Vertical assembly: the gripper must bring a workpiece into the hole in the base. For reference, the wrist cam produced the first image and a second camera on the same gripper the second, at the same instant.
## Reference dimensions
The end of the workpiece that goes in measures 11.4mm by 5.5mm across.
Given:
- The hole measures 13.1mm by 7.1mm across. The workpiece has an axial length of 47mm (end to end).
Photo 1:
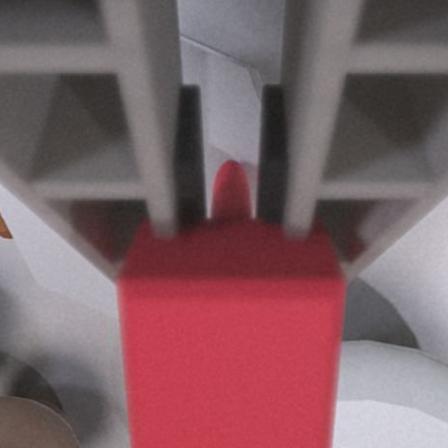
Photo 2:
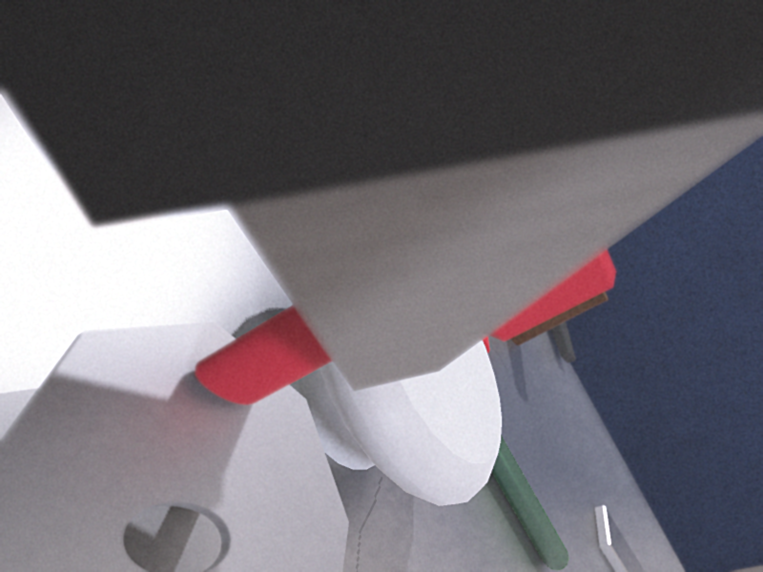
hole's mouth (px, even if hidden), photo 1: (113, 157)
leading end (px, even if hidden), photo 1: (231, 195)
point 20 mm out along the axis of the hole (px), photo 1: (60, 182)
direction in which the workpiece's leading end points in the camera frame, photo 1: [0.00, -0.38, 0.92]
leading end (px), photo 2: (225, 384)
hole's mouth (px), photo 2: (181, 538)
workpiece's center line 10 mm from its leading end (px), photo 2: (286, 349)
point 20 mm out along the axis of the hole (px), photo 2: (331, 487)
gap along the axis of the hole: 1 mm
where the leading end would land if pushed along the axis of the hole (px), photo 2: (221, 386)
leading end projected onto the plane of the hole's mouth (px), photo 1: (231, 194)
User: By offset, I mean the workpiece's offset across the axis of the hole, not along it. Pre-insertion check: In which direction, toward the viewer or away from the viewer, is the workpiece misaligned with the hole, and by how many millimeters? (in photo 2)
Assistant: Away from the viewer, 13 mm
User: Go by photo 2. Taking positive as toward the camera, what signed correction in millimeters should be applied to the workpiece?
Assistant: +13 mm
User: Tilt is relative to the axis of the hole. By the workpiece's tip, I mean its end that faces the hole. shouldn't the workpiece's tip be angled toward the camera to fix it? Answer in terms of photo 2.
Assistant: no
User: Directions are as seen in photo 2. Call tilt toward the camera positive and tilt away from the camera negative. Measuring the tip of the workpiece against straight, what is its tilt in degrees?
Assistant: +7.3°
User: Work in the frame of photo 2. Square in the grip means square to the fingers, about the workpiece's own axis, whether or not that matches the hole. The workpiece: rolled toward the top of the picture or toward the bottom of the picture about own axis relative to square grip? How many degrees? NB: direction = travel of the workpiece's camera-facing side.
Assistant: 0.0°
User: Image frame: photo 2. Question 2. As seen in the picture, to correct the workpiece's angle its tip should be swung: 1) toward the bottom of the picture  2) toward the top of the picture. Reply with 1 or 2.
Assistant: 2
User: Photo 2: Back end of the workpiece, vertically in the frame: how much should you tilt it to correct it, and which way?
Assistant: 3.8°, down
